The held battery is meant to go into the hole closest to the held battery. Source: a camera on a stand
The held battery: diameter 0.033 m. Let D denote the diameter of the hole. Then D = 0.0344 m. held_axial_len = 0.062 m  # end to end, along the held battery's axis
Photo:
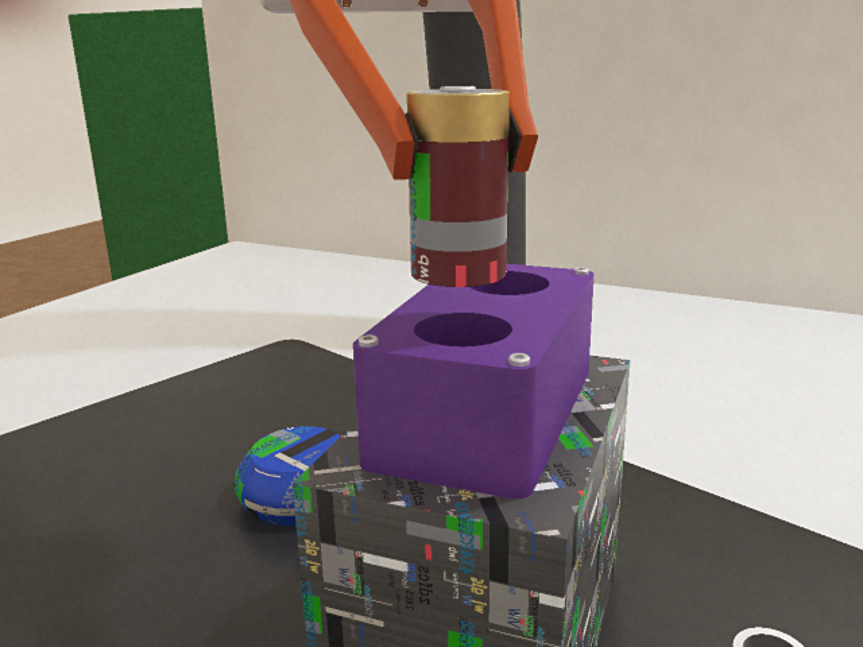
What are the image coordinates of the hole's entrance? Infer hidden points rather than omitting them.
(462, 328)
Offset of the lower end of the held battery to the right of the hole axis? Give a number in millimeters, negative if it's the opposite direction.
-1.4
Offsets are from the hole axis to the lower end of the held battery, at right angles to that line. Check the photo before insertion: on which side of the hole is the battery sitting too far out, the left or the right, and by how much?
The left, 1.4 mm
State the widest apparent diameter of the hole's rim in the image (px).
98 px
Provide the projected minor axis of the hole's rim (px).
34 px
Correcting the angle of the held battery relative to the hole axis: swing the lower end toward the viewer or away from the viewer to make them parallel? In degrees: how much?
Away, 0.3 deg
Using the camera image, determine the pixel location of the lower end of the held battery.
(458, 274)
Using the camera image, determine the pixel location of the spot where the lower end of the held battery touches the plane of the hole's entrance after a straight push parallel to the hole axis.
(458, 322)
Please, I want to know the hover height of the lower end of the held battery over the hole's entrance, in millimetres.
18.0 mm
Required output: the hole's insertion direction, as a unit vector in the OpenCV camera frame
[0.02, 0.94, 0.34]
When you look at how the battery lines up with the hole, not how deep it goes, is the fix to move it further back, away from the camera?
No
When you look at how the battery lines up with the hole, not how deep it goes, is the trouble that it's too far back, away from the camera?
Yes
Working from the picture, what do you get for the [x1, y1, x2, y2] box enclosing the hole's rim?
[413, 312, 511, 346]
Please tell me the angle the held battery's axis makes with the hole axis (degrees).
0.5 deg
